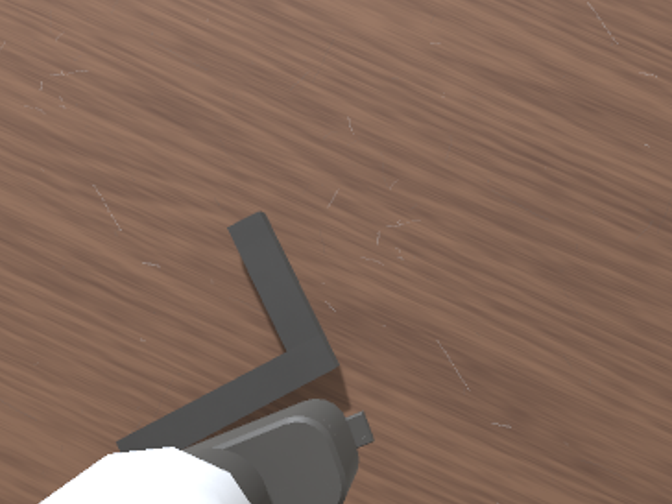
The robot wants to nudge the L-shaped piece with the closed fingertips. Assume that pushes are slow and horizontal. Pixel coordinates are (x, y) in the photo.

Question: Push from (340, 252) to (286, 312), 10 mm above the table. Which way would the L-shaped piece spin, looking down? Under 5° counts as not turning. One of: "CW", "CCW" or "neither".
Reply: neither
